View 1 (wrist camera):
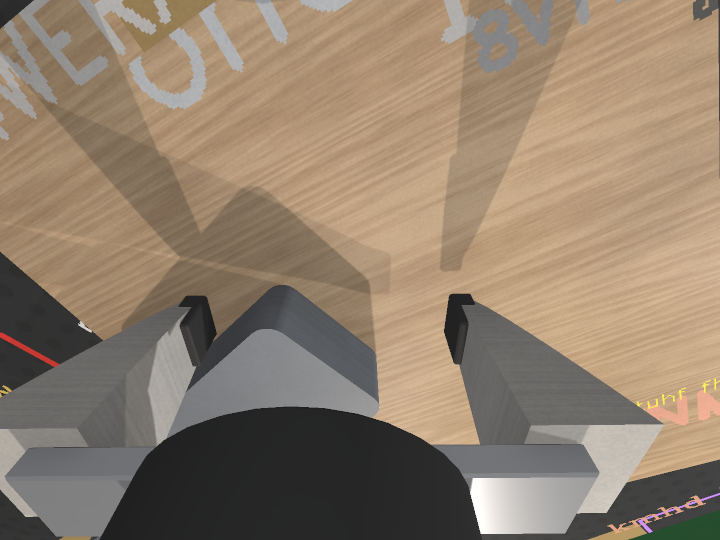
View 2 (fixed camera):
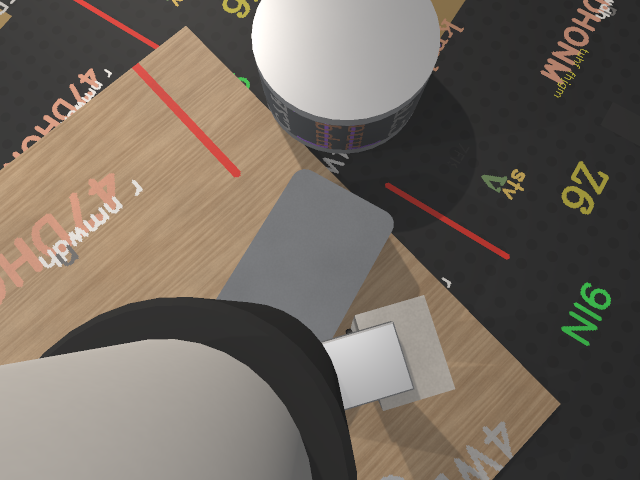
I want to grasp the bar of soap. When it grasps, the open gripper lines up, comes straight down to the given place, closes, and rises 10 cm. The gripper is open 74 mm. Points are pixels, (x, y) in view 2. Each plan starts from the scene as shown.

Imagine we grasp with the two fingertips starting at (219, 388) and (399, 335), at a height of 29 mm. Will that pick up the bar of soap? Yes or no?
No

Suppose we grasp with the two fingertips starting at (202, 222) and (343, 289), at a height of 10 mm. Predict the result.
A finger hits the bar of soap on the way in.

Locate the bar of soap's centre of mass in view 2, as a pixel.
(305, 269)

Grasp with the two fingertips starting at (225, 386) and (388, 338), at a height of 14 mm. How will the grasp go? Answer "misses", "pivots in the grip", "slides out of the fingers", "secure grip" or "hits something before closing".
slides out of the fingers

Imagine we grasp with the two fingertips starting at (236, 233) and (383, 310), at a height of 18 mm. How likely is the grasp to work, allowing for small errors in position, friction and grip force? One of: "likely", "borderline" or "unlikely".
likely

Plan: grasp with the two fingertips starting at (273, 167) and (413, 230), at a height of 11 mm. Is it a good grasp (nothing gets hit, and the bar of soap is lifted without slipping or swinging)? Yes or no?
Yes

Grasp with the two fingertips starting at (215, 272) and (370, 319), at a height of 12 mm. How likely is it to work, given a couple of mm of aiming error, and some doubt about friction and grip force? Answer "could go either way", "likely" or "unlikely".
likely

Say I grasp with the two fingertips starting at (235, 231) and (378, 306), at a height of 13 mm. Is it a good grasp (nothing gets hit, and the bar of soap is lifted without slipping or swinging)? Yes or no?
Yes

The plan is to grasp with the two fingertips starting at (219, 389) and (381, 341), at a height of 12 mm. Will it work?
No

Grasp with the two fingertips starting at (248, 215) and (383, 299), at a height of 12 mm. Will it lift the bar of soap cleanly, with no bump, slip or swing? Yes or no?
Yes
